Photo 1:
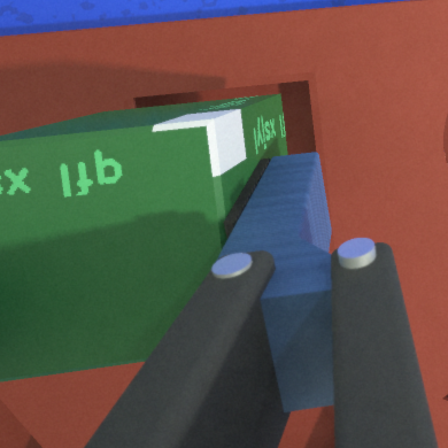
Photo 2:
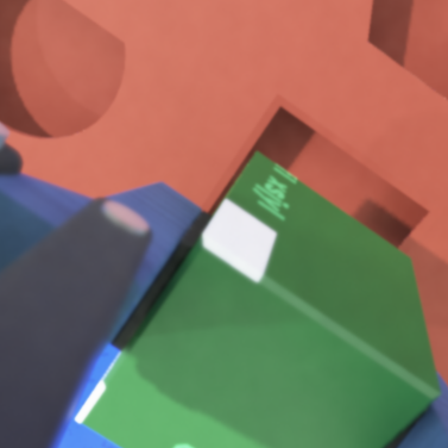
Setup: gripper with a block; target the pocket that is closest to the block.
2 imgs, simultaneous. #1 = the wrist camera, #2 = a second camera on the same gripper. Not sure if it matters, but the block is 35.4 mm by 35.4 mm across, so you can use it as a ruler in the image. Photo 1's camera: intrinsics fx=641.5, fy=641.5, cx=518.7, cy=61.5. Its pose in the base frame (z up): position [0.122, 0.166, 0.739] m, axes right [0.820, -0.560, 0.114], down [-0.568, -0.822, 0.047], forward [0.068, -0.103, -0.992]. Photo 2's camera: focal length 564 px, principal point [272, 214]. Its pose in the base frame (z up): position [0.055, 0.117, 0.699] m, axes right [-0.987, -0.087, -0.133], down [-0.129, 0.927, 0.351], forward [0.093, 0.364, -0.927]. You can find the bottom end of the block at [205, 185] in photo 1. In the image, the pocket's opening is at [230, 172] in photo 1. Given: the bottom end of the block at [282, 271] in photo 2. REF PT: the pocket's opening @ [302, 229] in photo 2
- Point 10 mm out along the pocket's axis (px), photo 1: [216, 181]
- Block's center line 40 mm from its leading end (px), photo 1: [105, 248]
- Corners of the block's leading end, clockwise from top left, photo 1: [110, 114], [278, 97], [296, 252], [131, 273]
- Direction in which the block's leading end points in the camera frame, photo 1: [-0.12, -0.05, 0.99]
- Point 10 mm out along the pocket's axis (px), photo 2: [299, 247]
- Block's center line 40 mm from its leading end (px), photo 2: [247, 404]
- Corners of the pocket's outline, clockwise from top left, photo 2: [280, 106], [430, 213], [322, 336], [185, 244]
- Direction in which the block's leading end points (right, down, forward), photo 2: [0.13, -0.35, 0.93]
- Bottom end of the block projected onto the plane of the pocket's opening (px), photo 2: [293, 231]
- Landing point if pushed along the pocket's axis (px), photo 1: [237, 164]

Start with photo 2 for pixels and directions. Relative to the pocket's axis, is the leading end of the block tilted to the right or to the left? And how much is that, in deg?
Right, 0.1°

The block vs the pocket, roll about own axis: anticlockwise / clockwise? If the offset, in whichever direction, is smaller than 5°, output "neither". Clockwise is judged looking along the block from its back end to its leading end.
neither

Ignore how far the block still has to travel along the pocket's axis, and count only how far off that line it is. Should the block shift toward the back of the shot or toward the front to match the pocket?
Toward the front

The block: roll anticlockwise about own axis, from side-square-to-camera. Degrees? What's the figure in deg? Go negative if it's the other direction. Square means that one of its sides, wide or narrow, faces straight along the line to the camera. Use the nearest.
-21.1

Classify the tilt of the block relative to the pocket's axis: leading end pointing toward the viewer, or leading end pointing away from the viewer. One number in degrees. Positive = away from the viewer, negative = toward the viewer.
0.0

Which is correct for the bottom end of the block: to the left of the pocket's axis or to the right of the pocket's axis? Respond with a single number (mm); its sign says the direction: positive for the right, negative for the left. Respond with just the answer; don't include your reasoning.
-2.2

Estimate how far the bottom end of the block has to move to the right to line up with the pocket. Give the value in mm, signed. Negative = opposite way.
2.2
